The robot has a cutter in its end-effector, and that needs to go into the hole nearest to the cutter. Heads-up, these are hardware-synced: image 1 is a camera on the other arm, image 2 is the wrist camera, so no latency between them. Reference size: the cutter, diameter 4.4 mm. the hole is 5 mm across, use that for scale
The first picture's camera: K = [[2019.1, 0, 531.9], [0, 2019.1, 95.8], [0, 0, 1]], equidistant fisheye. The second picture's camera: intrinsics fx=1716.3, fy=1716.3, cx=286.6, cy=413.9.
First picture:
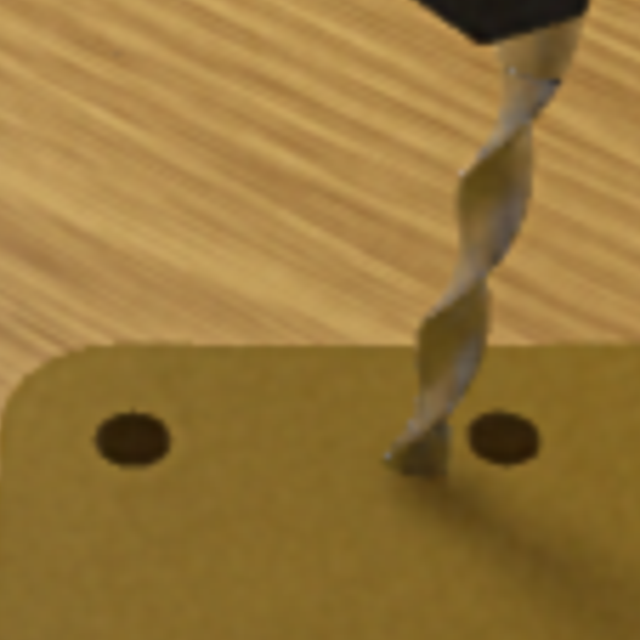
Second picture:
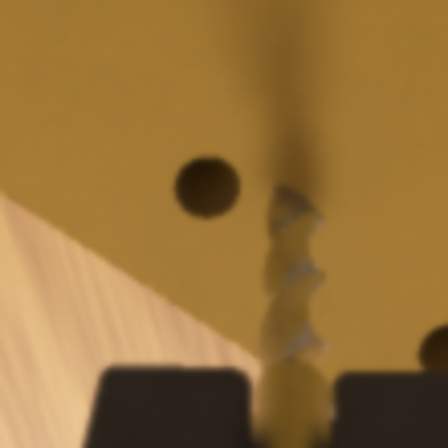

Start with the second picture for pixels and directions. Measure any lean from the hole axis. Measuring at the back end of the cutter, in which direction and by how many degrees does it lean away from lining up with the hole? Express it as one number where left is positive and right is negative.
+7.9°
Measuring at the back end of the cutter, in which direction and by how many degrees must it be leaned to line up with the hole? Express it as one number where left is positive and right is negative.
-7.9°
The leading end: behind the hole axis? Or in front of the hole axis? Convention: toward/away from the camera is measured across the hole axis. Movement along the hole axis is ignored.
behind
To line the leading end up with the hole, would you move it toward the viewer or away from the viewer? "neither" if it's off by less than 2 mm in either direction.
toward
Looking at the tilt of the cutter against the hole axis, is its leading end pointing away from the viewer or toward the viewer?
away
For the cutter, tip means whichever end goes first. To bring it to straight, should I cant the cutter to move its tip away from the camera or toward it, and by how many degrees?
Tip toward the camera, 3.4°
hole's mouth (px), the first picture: (503, 438)
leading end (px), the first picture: (414, 466)
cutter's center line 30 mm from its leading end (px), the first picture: (530, 66)
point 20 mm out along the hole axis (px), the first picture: (545, 202)
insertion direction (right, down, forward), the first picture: [-0.13, 0.80, 0.59]
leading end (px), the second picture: (296, 206)
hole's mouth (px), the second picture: (207, 187)
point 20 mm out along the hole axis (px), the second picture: (237, 301)
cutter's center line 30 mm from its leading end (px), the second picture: (292, 388)
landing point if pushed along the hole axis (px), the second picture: (295, 204)
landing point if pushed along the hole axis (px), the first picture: (414, 470)
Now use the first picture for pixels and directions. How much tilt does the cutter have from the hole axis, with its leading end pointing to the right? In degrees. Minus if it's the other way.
-6.1
